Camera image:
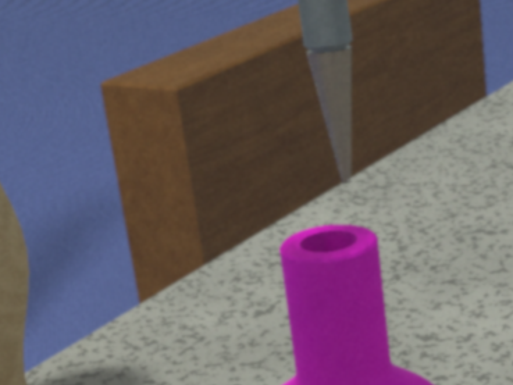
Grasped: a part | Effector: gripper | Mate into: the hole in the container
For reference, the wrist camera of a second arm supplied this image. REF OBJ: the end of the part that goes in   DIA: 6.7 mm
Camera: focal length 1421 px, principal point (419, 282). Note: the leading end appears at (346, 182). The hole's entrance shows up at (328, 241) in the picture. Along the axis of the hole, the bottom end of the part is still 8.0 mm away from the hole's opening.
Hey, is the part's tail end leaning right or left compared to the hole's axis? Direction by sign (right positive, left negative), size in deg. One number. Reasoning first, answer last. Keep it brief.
Leading end at (346, 182)
20 mm back along its center line: (329, 52)
If it were straight, that would be at (332, 54)
The difference has a component of 2.7 px left
At about 6.74 px/mm, that's 2.7 / 6.74 = 0.4 mm
Its tail end leans asin(0.4 / 20) = 1° that way, so its leading end points right
=> -1
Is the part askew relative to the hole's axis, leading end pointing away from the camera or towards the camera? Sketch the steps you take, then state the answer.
If it were straight, the part would be seen about 71° from end-on
It's seen about 77° from end-on
Its tail end leans 77 - 71 = 6° away from the camera, so its leading end points towards the camera
=> towards
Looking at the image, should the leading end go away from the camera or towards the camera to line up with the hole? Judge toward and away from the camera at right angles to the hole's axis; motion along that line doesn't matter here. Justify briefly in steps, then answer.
Leading end at (346, 182), hole at (328, 241)
Gap along the axis ≈ 8.0 mm
Pushed straight in, it lands at (352, 230)
Its miss has a component of 7.8 px away from the camera
Scale that way ≈ 2.31 px/mm
Offset = 7.8 / 2.31 = 3.4 mm
=> towards
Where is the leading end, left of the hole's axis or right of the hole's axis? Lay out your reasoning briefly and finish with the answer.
Leading end at (346, 182), hole at (328, 241)
Gap along the axis ≈ 8.0 mm
Pushed straight in, it lands at (352, 230)
Its miss has a component of 24.8 px right
Scale that way ≈ 6.48 px/mm
Offset = 24.8 / 6.48 = 3.8 mm
=> right
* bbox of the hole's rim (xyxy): [299, 230, 357, 252]
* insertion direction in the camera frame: [0.09, 0.92, 0.39]
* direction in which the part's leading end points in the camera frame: [0.11, 0.95, 0.31]
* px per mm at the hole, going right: 6.5
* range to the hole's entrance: 21.8 cm
